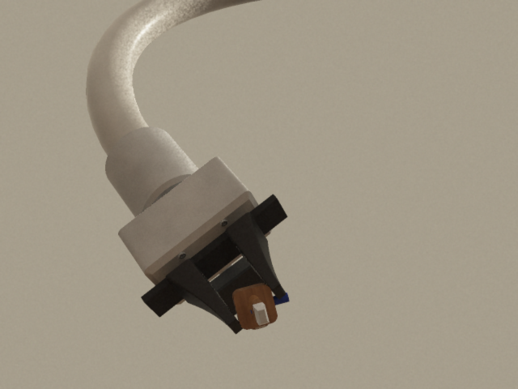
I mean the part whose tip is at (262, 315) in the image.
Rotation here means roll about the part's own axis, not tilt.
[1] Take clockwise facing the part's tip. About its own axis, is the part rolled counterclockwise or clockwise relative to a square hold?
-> clockwise

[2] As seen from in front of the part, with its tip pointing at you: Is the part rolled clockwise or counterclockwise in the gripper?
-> clockwise

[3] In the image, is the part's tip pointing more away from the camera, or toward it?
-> toward

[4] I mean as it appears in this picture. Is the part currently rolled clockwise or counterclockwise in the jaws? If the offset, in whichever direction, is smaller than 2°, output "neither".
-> clockwise
